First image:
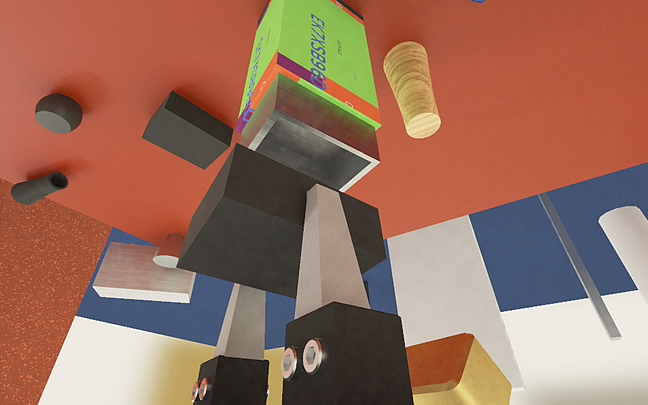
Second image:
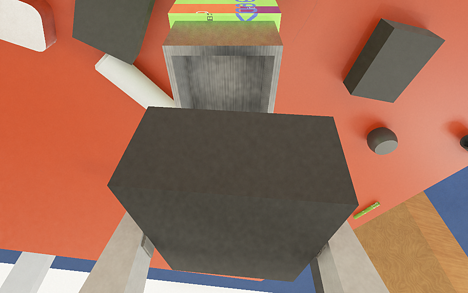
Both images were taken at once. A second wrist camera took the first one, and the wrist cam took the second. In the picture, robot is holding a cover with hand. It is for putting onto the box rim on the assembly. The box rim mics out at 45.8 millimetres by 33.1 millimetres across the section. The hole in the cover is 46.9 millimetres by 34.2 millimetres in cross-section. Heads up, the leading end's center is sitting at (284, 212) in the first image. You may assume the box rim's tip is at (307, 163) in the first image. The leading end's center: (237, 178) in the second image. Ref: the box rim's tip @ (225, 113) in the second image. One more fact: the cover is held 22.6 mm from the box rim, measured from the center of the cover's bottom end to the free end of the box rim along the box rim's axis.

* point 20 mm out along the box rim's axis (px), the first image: (307, 206)
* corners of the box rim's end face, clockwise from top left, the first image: (274, 108), (380, 162), (330, 203), (235, 165)
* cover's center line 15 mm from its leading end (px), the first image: (281, 248)
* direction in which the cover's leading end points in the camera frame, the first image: [-0.02, -0.75, 0.66]
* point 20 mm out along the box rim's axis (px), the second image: (223, 156)
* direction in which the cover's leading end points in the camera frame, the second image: [0.09, -0.75, 0.66]
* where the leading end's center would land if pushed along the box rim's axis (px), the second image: (236, 127)
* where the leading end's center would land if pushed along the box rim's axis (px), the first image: (287, 163)
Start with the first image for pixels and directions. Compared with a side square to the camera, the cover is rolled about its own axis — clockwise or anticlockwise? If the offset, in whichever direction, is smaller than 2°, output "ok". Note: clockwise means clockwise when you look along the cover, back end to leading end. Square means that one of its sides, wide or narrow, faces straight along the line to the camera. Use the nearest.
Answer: clockwise
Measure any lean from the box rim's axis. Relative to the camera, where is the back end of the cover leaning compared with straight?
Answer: Toward the camera
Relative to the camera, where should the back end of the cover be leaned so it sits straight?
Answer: Away from the camera
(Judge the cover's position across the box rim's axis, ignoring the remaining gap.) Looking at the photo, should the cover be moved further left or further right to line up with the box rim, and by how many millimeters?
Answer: Further right, 8 mm
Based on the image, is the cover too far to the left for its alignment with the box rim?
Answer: Yes
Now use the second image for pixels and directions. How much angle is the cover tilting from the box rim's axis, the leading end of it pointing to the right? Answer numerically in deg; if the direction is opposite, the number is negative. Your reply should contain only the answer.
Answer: 5
